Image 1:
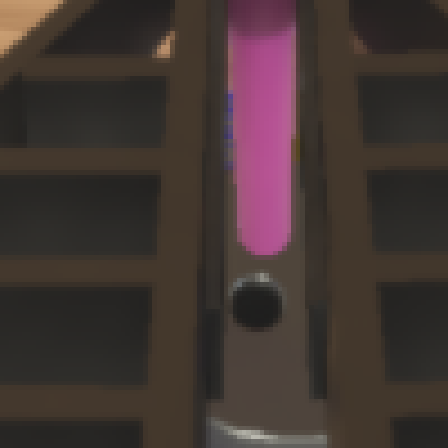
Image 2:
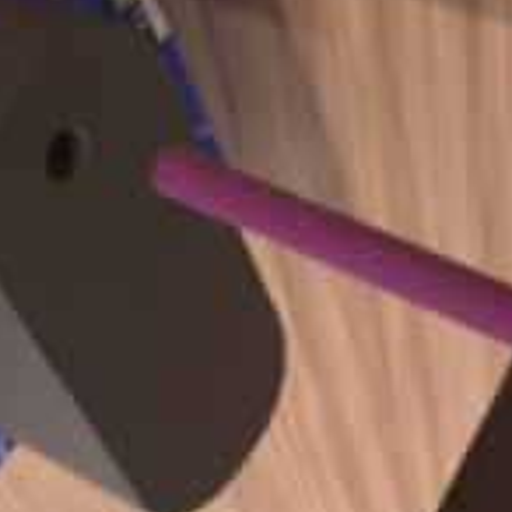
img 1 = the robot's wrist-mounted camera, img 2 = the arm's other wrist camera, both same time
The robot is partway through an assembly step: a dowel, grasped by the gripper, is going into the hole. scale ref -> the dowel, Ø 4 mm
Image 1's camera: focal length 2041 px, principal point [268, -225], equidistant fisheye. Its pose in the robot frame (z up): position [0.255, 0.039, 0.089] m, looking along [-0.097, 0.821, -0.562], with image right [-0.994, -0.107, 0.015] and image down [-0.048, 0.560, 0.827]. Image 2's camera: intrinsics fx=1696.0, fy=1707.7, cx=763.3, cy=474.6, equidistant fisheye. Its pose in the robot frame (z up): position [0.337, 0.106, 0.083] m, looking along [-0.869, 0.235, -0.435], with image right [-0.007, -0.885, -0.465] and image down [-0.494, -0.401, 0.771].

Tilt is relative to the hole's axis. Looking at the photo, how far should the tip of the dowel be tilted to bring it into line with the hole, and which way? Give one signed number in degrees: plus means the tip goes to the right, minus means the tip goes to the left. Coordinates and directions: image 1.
-3.1°
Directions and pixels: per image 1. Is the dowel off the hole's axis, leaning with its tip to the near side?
no
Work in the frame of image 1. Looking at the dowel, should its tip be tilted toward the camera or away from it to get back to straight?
toward
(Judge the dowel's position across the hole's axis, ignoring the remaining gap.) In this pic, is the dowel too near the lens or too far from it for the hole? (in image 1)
Too far
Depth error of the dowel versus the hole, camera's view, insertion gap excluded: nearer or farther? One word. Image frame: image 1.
farther
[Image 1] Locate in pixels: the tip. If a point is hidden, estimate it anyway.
[264, 231]
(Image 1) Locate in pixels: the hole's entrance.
[256, 303]
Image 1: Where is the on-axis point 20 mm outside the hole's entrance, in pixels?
[272, 212]
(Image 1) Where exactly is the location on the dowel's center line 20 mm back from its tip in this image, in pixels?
[263, 139]
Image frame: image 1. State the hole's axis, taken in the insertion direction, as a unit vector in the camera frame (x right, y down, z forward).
[-0.06, 0.56, 0.83]
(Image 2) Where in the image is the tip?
[170, 168]
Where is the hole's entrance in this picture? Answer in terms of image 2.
[66, 155]
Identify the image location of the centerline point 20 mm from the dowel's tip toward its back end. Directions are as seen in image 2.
[353, 247]
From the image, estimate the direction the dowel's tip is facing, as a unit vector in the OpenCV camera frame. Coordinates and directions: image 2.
[-0.86, -0.38, 0.35]
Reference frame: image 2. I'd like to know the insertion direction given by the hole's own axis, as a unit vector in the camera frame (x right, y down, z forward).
[-0.88, -0.38, 0.28]
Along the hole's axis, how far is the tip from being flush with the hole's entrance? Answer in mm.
10.0 mm
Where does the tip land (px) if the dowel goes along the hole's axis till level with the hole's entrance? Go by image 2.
[85, 134]
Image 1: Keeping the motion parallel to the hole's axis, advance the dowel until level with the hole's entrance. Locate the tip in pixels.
[257, 275]
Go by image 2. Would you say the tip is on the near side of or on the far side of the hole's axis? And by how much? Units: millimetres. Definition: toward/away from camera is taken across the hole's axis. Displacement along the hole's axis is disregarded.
far side, 1.2 mm
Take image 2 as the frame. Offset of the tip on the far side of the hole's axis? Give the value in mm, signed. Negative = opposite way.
1.2
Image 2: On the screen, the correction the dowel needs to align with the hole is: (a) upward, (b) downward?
(b) downward
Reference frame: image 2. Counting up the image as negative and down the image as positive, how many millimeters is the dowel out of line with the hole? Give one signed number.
-2.2 mm
